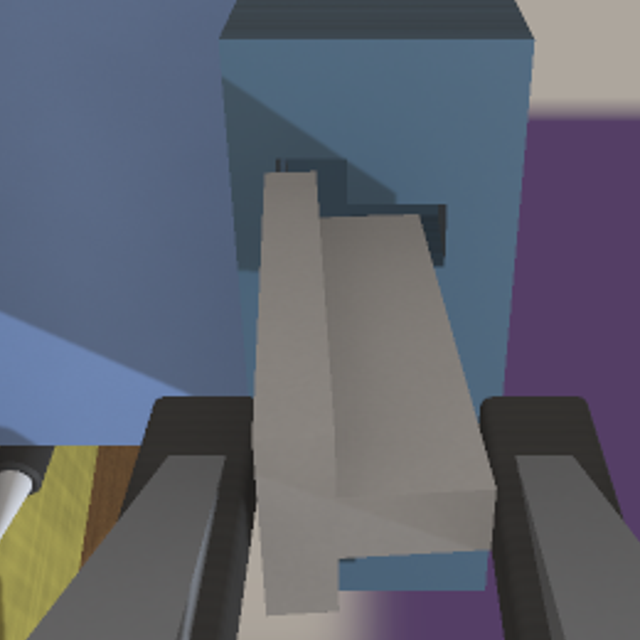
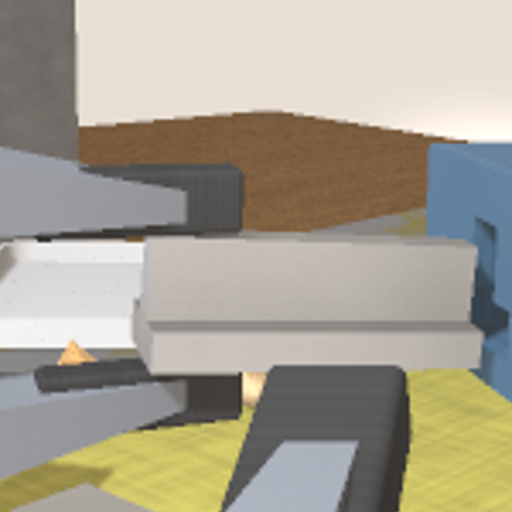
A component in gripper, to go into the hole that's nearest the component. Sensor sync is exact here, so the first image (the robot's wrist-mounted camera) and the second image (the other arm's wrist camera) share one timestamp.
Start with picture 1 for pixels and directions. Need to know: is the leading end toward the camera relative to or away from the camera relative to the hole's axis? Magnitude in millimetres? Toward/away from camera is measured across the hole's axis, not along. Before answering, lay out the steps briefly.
Picture 1: leading end at (343, 240), hole at (362, 235)
Picture 2: leading end at (463, 297), hole at (482, 284)
Let g be the gap along the axis, d the offset away from picture 1's camera, and s the offset to the right in picture 1
s ≈ -2.7 mm
In picture 1 it looks 0.6 mm out along the axis: 0.47 g + 0.88 d + 0.02 s = 0.6
In picture 2 it looks 3.7 mm out along the axis: 0.91 g - 0.39 d - 0.13 s = 3.7
Solving: g = 3.3 mm, d = -1.0 mm
=> Toward, 1.0 mm

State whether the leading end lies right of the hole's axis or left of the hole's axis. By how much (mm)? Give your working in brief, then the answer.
Leading end at (343, 240), hole at (362, 235)
Gap along the axis ≈ 3.3 mm
Pushed straight in, it lands at (344, 229)
Its miss has a component of 18.7 px left
Scale that way ≈ 6.99 px/mm
Offset = 18.7 / 6.99 = 2.7 mm
=> Left, 2.7 mm

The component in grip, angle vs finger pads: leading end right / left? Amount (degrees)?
Left, 4°

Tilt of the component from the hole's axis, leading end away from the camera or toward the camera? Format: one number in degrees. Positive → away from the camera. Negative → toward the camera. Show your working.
Leading end at (343, 240)
50 mm back along its center line: (371, 475)
If it were straight, that would be at (331, 487)
The difference has a component of 11.2 px toward the camera
At about 7.9 px/mm, that's 11.2 / 7.9 = 1.4 mm
Its tail end leans asin(1.4 / 50) = 2° that way, so its leading end points away from the camera
=> 2
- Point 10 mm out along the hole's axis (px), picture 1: (362, 270)
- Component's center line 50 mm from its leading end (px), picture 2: (187, 294)
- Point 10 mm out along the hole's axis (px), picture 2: (432, 287)
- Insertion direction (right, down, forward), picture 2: [0.87, -0.05, 0.48]
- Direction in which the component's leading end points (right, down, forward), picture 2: [0.88, 0.03, 0.48]
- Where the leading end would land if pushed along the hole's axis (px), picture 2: (479, 296)

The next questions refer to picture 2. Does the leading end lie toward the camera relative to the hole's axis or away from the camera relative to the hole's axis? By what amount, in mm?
Away, 1.7 mm

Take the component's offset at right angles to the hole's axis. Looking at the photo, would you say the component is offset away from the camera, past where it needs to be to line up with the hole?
Yes
